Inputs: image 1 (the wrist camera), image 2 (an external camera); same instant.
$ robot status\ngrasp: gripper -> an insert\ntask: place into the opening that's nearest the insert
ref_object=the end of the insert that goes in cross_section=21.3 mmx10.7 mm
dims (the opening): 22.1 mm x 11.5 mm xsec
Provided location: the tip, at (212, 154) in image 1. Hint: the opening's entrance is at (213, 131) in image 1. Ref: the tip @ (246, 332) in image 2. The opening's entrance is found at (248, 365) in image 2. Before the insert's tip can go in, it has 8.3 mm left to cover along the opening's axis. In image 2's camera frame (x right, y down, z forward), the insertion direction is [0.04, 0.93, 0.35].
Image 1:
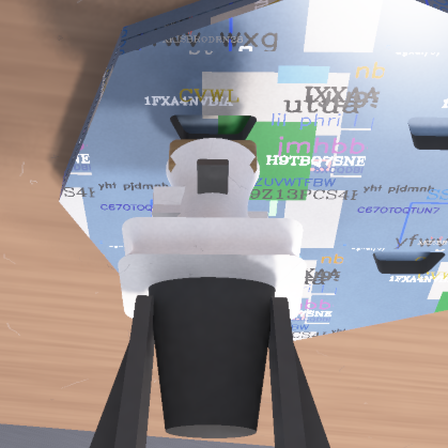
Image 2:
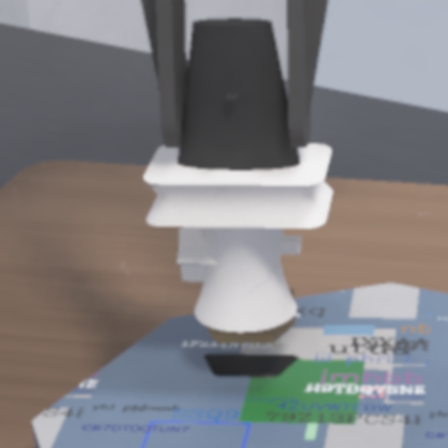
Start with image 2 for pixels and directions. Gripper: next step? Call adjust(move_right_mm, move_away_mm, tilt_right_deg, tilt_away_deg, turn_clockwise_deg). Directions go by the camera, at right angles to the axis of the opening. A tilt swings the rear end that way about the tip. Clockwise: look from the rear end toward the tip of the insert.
adjust(0.0, 0.0, 0, 0, 0)
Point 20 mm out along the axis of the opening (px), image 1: (212, 189)
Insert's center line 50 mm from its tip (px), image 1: (211, 324)
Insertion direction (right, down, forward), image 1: [0.02, -0.75, 0.67]
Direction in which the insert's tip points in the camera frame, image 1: [0.01, -0.74, 0.67]
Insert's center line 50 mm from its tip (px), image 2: (237, 125)
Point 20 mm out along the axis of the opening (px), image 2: (244, 285)
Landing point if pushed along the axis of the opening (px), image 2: (248, 365)
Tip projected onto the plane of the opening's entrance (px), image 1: (213, 131)

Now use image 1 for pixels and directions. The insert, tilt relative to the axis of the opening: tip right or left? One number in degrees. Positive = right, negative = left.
0
